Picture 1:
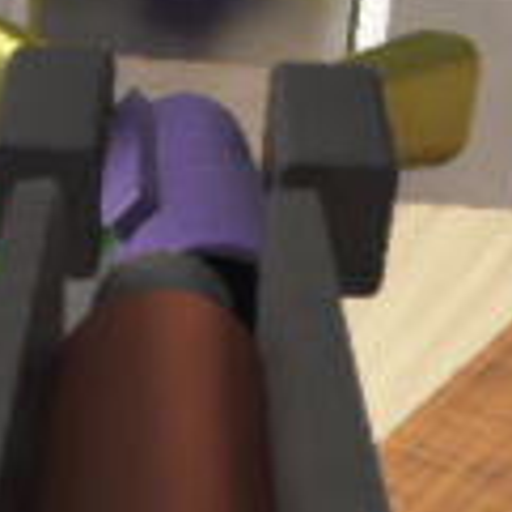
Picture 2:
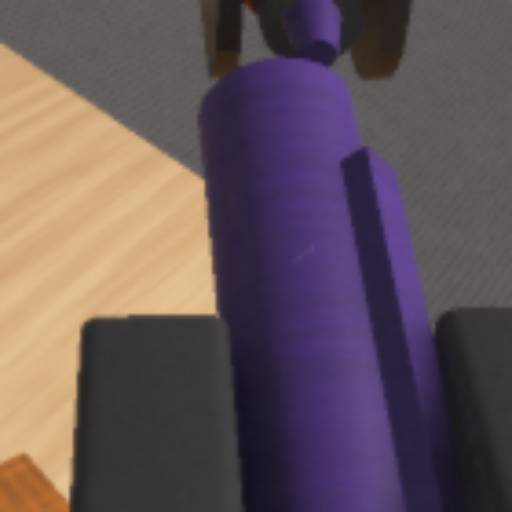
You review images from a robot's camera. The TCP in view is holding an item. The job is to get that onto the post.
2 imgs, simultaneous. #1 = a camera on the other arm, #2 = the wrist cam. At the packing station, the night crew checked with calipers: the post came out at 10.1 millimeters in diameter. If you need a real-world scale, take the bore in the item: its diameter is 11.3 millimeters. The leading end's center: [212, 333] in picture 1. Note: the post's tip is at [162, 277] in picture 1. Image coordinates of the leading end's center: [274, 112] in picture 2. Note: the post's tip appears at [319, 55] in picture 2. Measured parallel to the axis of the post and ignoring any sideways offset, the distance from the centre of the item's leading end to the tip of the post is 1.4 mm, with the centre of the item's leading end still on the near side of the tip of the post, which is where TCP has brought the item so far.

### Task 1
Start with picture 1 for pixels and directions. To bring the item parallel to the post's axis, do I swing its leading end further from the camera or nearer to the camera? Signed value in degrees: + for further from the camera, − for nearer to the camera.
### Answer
9.1
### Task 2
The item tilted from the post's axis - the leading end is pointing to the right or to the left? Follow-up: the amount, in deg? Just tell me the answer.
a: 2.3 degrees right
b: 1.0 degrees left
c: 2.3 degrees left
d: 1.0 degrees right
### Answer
a
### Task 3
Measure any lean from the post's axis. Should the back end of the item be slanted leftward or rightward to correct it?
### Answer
It should be slanted rightward.
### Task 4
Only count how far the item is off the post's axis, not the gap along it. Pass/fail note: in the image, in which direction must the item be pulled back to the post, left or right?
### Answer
Left
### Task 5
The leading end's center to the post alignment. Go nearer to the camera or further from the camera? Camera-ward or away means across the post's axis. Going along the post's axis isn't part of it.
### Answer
Nearer
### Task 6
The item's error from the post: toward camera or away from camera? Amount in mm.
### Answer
Away from camera, 5.0 mm.
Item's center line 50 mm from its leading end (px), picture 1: [184, 166]
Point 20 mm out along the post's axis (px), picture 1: [166, 162]
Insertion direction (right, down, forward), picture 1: [-0.06, 0.45, -0.89]
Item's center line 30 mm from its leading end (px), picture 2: [319, 411]
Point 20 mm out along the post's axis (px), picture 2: [350, 208]
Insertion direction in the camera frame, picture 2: [-0.03, -0.67, 0.74]
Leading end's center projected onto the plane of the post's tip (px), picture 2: [273, 103]
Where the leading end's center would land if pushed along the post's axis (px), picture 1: [212, 343]
